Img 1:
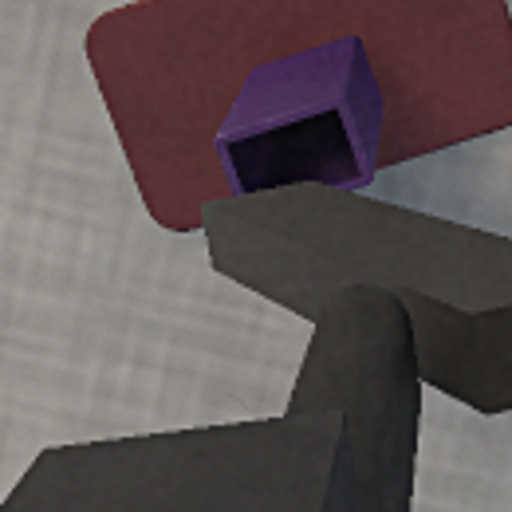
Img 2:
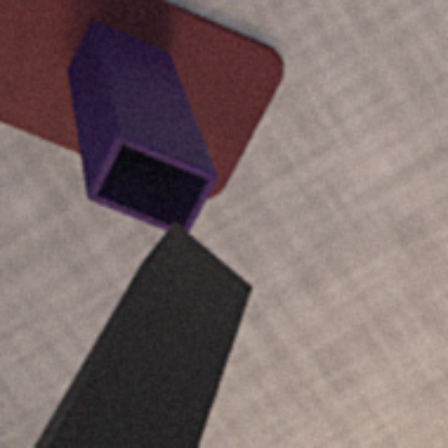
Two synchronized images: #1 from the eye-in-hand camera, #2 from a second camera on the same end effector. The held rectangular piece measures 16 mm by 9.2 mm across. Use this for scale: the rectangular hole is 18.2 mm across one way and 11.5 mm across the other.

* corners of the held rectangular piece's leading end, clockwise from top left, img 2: (174, 221), (253, 286), (219, 326), (142, 261)
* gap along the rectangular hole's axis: 30.1 mm
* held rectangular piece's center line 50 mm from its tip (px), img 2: (125, 429)
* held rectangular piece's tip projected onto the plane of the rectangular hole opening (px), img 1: (278, 176)

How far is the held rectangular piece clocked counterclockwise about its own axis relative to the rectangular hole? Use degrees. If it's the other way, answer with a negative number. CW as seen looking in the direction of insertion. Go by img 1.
-10.4

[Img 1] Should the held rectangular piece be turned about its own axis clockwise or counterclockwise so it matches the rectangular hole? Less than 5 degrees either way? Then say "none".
counterclockwise

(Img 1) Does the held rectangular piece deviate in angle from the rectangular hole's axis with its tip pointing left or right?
left

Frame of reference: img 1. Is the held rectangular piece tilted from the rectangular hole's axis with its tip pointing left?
yes
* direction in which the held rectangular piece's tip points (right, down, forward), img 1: [-0.36, -0.15, 0.92]
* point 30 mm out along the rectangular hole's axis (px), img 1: (278, 207)
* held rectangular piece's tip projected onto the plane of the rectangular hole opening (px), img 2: (170, 186)
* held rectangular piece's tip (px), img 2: (196, 273)

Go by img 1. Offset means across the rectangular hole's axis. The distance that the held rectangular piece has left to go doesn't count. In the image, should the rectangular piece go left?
No

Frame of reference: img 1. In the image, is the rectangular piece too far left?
Yes
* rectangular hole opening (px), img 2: (152, 187)

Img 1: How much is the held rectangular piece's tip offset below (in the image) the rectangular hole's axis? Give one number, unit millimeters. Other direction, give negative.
+2.4

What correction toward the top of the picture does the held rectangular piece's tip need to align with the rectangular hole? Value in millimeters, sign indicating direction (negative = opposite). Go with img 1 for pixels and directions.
+2.4

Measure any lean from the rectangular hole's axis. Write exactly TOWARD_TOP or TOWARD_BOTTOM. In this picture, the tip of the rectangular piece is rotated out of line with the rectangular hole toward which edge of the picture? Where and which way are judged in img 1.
TOWARD_BOTTOM

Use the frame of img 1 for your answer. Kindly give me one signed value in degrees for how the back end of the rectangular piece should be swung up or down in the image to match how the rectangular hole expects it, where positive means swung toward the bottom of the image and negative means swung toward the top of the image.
+7.3°
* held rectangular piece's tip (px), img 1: (261, 224)
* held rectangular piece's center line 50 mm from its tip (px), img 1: (376, 270)
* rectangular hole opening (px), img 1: (293, 160)
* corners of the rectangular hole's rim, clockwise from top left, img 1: (224, 144), (337, 107), (362, 177), (250, 213)
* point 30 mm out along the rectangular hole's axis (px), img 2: (176, 274)

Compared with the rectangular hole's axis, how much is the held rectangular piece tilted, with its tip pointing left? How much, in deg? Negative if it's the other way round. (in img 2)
-16.7
